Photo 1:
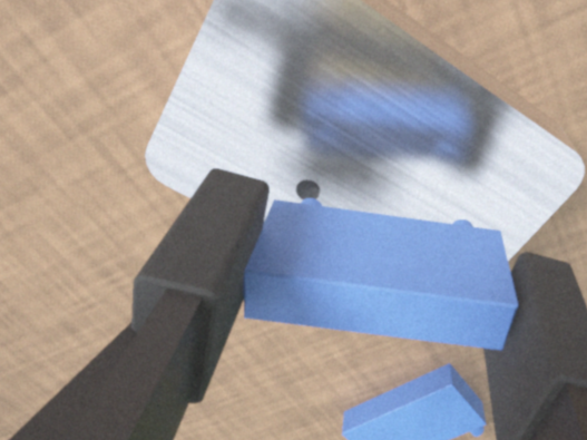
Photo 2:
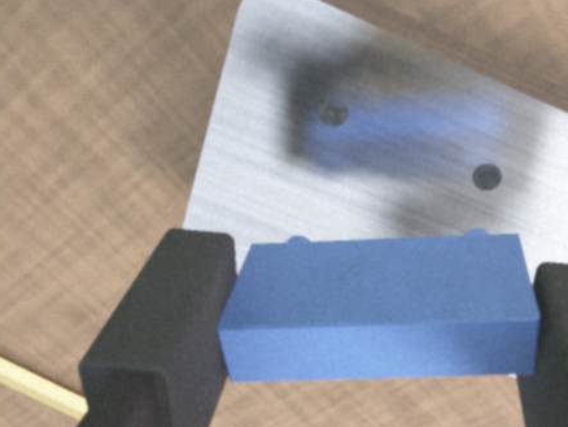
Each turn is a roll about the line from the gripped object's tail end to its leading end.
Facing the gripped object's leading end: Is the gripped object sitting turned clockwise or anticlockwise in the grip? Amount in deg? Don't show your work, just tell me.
clockwise, 8 degrees
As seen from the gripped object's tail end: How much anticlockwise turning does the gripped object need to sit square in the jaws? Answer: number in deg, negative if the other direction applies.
-8
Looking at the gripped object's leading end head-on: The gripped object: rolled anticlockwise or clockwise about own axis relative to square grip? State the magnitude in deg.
clockwise, 8 degrees
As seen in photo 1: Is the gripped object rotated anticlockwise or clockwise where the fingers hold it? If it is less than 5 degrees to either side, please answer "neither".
anticlockwise
